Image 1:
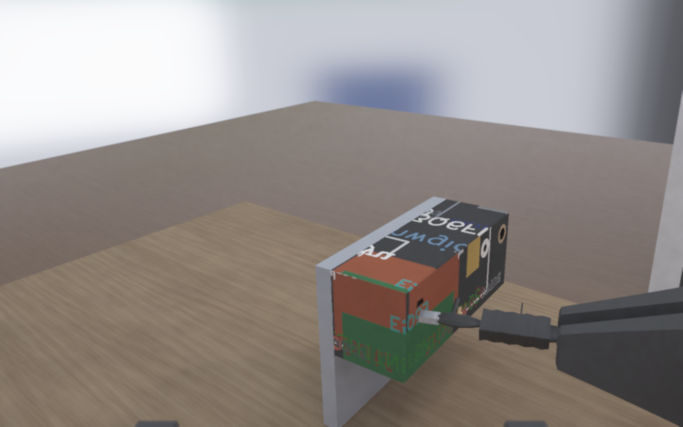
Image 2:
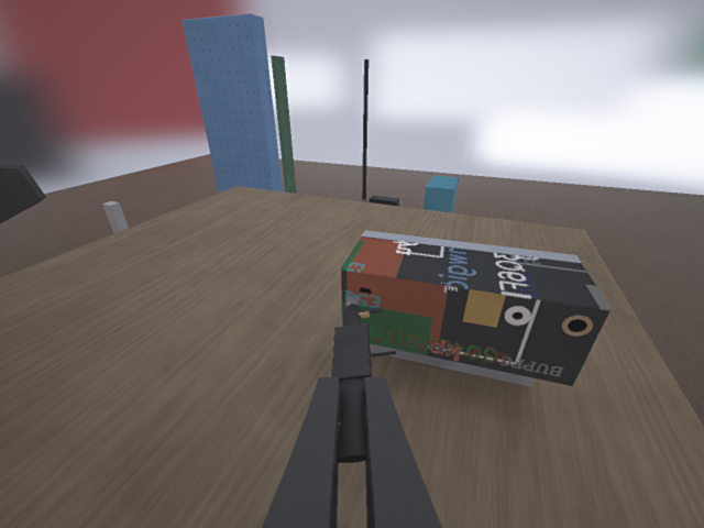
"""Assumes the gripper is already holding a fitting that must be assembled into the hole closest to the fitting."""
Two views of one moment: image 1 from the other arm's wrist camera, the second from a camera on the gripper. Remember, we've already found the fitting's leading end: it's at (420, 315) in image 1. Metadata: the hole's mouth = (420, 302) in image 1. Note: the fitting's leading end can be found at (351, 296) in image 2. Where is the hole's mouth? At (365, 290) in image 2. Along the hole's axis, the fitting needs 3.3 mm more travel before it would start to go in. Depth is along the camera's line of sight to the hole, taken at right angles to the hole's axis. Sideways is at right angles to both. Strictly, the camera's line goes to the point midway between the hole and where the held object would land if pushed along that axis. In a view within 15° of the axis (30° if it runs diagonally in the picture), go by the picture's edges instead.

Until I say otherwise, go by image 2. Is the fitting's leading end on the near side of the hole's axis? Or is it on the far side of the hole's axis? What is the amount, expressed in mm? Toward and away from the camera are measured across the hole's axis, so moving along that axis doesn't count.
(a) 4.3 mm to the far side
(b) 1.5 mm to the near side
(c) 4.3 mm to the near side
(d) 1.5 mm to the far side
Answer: a

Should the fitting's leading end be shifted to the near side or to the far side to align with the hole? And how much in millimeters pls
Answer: Near side, 4.3 mm

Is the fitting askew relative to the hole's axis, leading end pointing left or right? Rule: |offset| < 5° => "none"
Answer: Left

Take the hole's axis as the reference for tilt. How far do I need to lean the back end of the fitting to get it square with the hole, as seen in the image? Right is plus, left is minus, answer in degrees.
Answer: -15°

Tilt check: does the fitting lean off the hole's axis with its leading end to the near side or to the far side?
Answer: Far side

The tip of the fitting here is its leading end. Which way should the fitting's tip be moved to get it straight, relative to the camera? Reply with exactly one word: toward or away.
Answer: toward

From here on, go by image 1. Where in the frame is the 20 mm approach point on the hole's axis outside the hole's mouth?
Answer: (462, 315)

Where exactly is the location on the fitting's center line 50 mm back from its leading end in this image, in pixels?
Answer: (544, 332)

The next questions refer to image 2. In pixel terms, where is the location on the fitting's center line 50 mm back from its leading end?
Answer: (351, 378)

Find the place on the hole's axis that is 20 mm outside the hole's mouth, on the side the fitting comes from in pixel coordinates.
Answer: (353, 315)

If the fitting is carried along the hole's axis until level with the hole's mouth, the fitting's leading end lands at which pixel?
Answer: (353, 292)

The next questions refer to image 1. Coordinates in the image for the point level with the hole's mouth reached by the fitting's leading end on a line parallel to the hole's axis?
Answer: (413, 313)
